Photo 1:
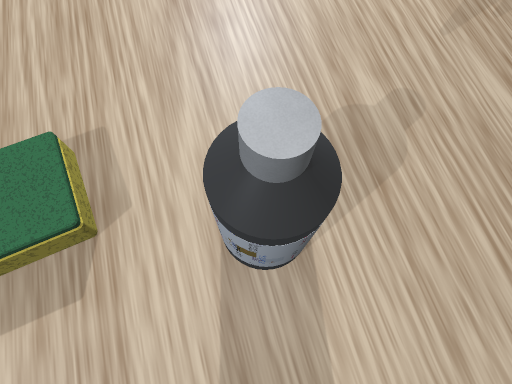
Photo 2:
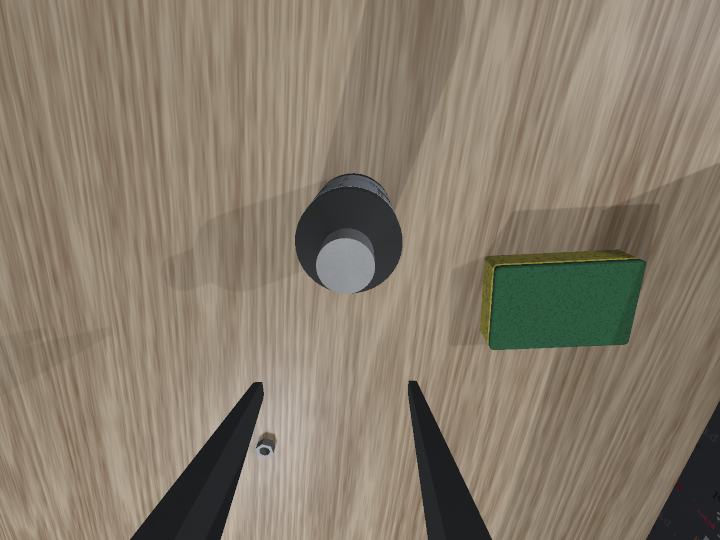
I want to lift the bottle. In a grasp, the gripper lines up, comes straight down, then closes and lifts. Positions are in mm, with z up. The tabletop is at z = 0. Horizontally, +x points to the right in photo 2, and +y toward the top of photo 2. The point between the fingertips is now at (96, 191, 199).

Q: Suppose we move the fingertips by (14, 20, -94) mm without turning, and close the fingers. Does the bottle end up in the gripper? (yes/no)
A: no

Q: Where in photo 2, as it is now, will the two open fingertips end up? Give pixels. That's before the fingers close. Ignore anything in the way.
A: (330, 242) and (415, 241)

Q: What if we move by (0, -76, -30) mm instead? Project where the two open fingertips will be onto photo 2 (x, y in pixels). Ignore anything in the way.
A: (295, 483) and (393, 483)

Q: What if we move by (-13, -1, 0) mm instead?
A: (221, 390) and (365, 388)

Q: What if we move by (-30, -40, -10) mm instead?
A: (199, 458) and (319, 457)

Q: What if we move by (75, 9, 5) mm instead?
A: (514, 375) and (673, 374)
